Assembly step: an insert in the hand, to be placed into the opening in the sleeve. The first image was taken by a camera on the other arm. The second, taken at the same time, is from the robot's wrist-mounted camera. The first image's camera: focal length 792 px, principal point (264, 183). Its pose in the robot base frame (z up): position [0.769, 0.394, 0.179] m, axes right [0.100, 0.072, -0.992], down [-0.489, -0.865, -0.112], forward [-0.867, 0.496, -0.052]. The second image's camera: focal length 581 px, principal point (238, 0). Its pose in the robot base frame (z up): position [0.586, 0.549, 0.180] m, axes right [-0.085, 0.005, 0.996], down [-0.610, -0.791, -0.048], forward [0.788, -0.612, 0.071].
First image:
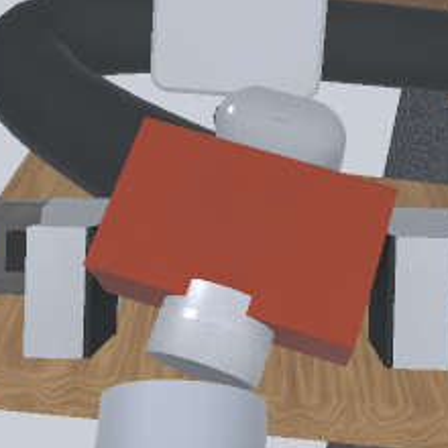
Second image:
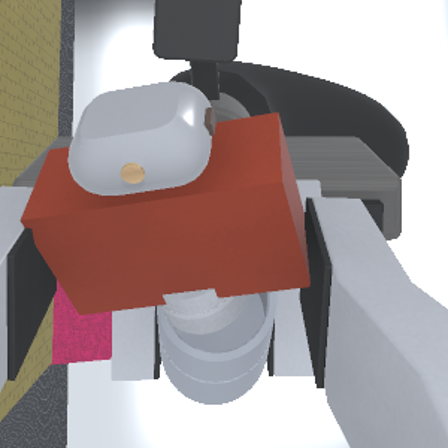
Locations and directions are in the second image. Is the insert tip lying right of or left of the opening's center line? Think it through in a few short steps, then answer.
Tip at (207, 290), opening at (216, 295)
Gap along the axis ≈ 5.4 mm
Pushed straight in, it lands at (207, 302)
Its miss has a component of 9.4 px left
Scale that way ≈ 4.75 px/mm
Offset = 9.4 / 4.75 = 2.0 mm
So: left

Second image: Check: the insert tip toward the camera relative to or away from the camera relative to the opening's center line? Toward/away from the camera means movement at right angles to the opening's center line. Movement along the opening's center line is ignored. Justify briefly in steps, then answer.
The second image: tip at (207, 290), opening at (216, 295)
The first image: tip at (200, 371), opening at (184, 402)
Let g be the gap along the axis, d the offset away from the second image's camera, and s the offset to the right in the second image
s ≈ -2.0 mm
In the second image it looks 0.9 mm out along the axis: 0.43 g + 0.9 d + 0.01 s = 0.9
In the first image it looks 4.9 mm out along the axis: 0.97 g + 0.24 d - 0.02 s = 4.9
Solving: g = 5.4 mm, d = -1.6 mm
So: toward

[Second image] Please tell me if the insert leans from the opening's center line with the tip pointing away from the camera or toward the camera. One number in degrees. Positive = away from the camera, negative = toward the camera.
-7

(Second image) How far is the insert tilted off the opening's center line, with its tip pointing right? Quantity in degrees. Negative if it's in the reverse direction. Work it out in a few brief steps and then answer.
Tip at (207, 290)
30 mm back along its center line: (165, 189)
If it were straight, that would be at (210, 205)
The difference has a component of 47.0 px left
At about 5.71 px/mm, that's 47.0 / 5.71 = 8.2 mm
Its rear end leans asin(8.2 / 30) = 16° that way, so its tip points right
So: 16
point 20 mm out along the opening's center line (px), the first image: (194, 282)
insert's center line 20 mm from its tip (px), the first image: (240, 256)
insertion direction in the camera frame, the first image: [-0.03, 0.87, -0.49]
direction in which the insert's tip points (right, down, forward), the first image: [-0.30, 0.88, -0.36]
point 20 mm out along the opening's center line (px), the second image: (219, 244)
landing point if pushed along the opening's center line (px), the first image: (198, 405)

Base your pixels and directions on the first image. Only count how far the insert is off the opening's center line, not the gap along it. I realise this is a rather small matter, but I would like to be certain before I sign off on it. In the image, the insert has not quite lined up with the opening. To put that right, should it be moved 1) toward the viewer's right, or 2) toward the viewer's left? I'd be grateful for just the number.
2

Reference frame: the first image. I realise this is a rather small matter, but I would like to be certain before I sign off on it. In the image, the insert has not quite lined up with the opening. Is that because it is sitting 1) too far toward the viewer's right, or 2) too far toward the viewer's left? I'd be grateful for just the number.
1
